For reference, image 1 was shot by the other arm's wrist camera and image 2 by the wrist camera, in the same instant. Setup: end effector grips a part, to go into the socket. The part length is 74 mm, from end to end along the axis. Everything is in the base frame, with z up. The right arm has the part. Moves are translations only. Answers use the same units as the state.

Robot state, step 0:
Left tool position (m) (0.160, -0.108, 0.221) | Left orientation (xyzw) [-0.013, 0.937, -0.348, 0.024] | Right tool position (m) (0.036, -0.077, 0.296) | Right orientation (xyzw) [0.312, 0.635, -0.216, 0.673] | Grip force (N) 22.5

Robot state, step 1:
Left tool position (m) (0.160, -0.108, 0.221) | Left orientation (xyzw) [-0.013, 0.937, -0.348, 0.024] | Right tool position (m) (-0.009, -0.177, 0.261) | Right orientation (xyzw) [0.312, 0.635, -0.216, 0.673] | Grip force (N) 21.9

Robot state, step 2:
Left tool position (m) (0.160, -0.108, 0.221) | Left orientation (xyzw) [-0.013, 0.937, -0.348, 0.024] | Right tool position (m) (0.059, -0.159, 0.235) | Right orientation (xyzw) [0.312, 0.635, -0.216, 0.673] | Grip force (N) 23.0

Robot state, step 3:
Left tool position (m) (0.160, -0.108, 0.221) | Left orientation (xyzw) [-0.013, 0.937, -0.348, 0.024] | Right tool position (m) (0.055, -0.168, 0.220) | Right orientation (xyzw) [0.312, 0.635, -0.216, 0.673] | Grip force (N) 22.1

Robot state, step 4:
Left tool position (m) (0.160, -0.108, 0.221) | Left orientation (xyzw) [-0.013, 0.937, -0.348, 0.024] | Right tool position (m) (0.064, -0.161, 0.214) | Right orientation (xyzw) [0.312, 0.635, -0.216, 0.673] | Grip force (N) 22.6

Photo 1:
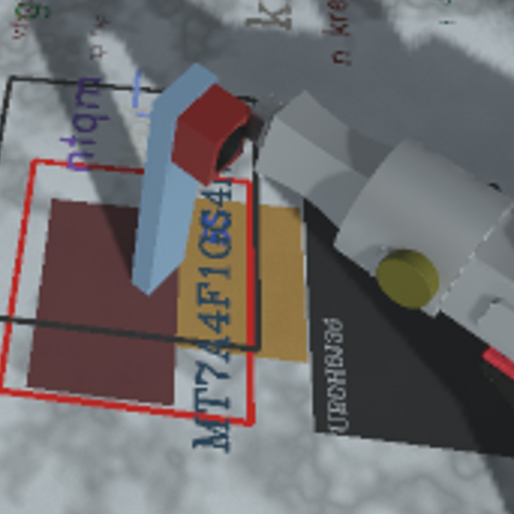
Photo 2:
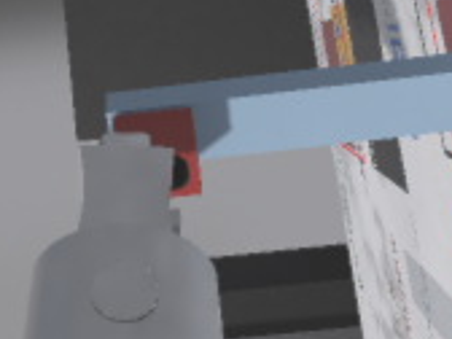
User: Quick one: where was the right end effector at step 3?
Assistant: (0.055, -0.168, 0.220)
